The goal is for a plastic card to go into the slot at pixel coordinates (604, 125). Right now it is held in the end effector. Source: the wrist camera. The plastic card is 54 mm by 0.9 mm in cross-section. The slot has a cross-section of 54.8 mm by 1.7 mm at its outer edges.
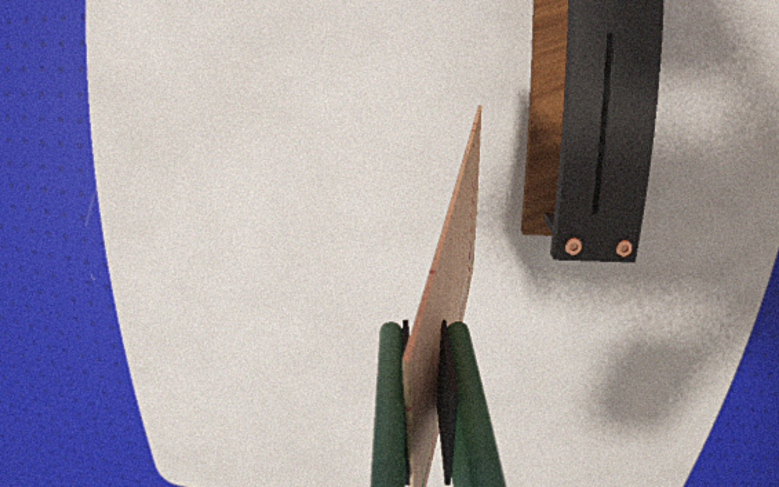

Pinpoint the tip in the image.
(476, 194)
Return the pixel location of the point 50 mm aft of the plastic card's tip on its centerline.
(447, 318)
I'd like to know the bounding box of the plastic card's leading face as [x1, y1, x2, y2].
[470, 109, 481, 266]
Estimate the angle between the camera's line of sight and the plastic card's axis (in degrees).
31°
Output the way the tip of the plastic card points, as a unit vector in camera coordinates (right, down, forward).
[0.23, -0.65, 0.73]
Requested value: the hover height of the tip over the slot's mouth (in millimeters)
8.6 mm
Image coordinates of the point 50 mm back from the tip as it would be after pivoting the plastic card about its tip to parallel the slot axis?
(497, 265)
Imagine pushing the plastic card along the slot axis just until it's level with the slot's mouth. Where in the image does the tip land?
(473, 186)
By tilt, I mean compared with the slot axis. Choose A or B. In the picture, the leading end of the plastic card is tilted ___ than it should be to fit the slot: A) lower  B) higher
B
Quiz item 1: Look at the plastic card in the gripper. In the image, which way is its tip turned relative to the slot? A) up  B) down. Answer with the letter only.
A
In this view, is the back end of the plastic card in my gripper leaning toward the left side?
Yes
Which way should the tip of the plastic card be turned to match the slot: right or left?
Left
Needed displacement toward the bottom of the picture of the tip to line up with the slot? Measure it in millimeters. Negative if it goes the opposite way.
-20.6
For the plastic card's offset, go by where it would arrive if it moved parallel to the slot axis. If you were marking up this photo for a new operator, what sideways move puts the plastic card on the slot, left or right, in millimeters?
Right, 37.9 mm
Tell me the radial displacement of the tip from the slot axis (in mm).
43.2 mm
